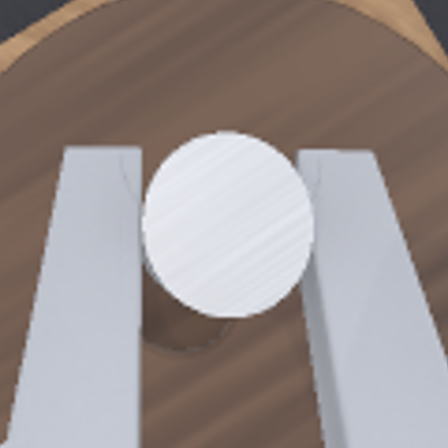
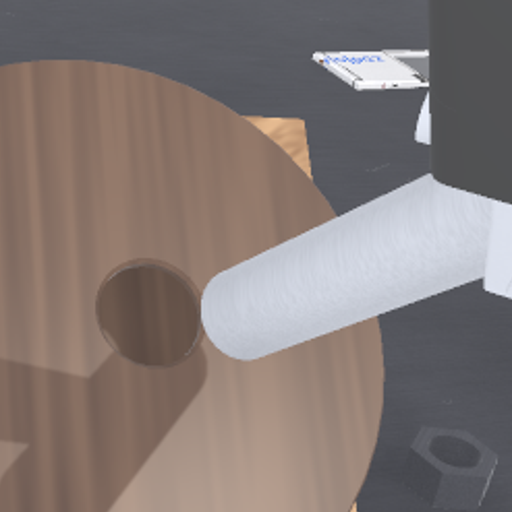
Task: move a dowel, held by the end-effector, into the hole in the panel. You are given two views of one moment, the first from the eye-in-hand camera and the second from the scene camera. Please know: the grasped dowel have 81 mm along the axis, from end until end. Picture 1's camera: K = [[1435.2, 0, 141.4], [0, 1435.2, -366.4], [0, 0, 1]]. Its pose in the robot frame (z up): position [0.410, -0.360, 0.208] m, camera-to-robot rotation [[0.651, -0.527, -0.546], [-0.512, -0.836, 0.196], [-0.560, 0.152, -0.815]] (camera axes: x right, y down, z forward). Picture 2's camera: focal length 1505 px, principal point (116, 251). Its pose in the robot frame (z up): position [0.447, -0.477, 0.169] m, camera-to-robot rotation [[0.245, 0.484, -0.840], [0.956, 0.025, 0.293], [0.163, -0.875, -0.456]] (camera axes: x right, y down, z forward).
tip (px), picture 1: (190, 238)
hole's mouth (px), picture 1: (179, 289)
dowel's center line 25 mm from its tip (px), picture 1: (198, 235)
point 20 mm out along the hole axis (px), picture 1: (183, 322)
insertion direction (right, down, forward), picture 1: [0.00, 0.23, 0.97]
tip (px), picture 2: (241, 314)
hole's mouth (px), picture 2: (151, 312)
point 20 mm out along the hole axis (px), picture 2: (193, 270)
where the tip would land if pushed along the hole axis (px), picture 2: (201, 348)
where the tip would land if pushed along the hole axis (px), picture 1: (186, 216)

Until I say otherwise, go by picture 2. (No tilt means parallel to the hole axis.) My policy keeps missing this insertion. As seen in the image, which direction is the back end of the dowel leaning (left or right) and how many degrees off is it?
Right, 9 degrees

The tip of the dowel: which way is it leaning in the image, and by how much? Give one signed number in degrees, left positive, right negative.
9°

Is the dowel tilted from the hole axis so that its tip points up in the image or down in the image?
up

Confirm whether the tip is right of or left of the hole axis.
right

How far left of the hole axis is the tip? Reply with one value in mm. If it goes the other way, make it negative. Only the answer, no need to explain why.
-8

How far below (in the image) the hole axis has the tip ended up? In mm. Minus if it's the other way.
5

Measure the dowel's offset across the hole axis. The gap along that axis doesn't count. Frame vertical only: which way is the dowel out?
Toward the bottom

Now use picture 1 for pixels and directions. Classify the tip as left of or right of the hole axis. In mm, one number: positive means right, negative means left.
1

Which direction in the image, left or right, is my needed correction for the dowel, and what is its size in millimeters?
Left, 1 mm
